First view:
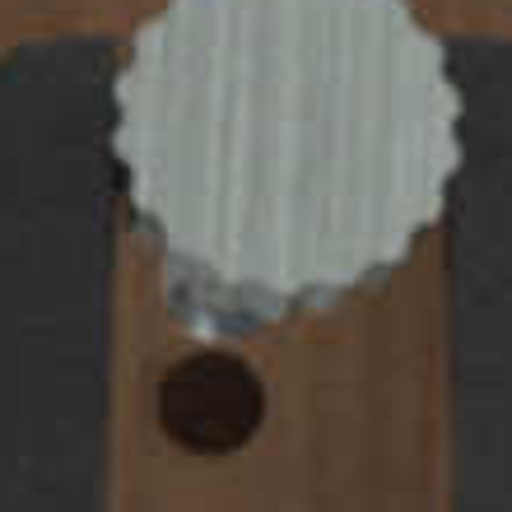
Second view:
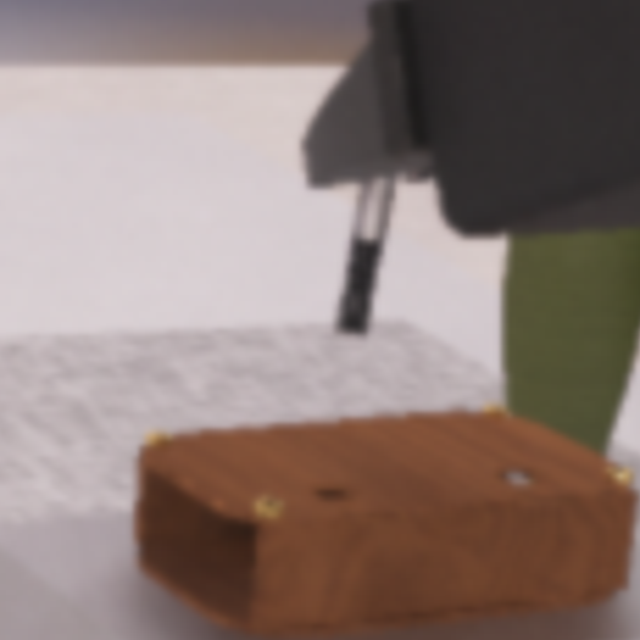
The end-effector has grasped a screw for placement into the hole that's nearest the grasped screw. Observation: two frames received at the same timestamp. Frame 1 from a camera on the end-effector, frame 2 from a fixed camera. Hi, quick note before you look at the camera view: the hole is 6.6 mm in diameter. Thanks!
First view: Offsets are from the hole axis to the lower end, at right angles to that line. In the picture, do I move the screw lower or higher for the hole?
Move it lower in the picture.

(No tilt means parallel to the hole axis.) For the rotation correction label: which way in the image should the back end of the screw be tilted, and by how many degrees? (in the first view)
Left, 6°

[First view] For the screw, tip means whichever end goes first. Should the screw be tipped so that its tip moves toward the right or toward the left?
Its tip should move toward the right.

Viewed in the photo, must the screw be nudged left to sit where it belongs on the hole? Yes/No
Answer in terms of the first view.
Yes

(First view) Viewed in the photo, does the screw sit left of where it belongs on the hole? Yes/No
No

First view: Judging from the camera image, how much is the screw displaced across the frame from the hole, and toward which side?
1 mm toward the right
